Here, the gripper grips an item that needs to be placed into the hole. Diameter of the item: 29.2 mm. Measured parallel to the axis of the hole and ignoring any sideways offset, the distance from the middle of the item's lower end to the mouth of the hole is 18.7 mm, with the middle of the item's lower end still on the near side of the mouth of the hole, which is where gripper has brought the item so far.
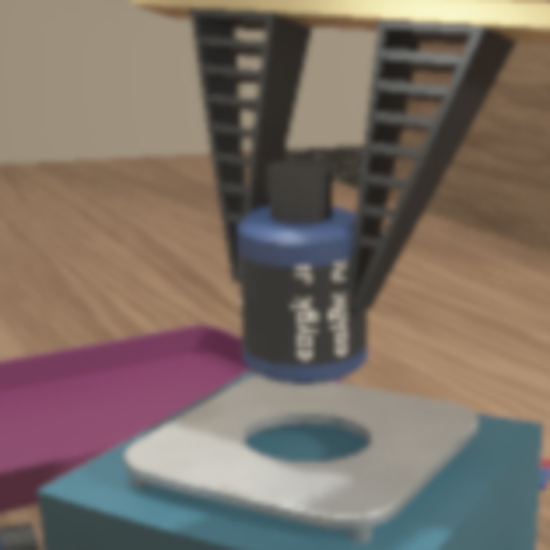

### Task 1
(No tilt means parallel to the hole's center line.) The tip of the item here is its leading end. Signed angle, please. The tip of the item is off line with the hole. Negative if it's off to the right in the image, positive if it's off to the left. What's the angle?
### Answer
-2°
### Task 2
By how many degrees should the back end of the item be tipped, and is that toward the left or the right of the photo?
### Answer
2°, toward the right.
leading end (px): (305, 364)
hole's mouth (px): (306, 436)
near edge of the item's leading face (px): (305, 384)
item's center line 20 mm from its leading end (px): (303, 283)
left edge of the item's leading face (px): (252, 364)
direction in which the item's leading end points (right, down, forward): [-0.01, 0.99, 0.13]
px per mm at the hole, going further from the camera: 1.6
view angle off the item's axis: 68°
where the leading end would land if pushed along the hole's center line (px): (305, 437)
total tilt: 3°
